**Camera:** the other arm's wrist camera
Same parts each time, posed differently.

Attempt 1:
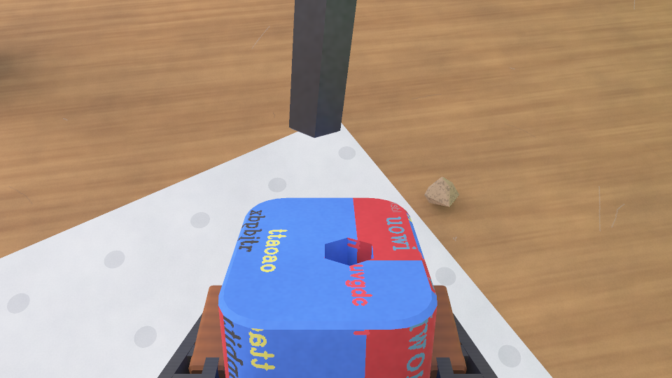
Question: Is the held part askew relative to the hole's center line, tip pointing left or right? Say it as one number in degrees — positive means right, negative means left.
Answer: -5

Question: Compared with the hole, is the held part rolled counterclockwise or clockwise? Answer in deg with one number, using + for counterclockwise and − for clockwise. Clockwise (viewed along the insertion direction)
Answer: 1
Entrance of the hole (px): (348, 251)

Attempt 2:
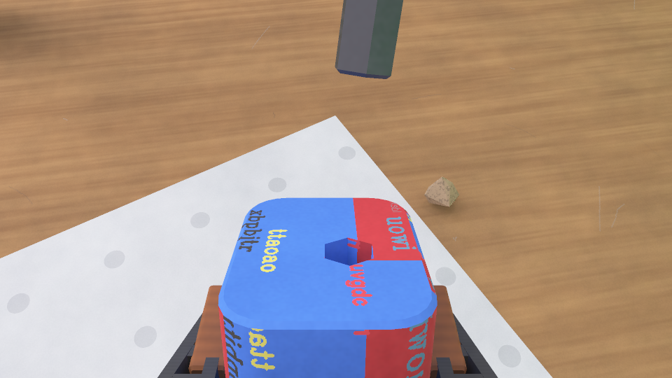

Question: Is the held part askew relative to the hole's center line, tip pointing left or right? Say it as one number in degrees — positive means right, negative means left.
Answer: -7

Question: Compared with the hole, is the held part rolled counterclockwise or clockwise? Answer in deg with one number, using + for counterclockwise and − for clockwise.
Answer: 3
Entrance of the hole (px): (348, 251)

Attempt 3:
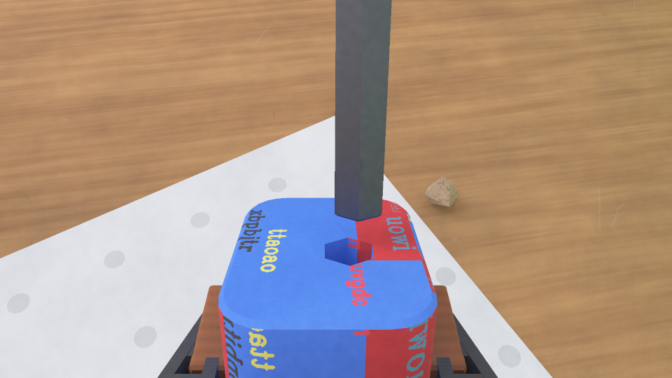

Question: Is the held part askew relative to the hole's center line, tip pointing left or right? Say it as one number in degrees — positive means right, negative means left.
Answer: 0

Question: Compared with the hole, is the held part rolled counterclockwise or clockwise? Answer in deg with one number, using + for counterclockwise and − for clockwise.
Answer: -2
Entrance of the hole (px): (348, 251)

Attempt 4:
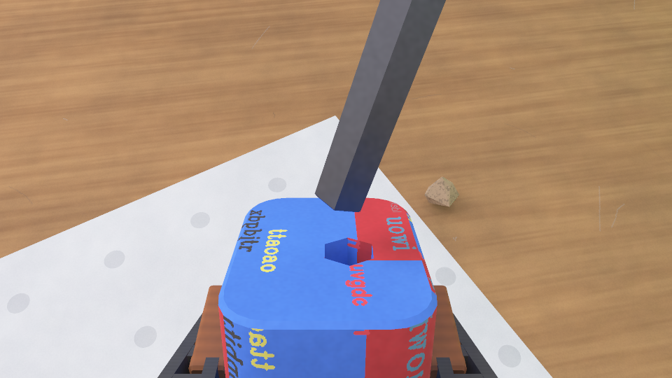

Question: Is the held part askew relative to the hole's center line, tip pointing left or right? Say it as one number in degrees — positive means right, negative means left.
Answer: -17

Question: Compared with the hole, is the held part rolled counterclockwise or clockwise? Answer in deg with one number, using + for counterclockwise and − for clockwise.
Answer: -13
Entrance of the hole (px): (348, 251)
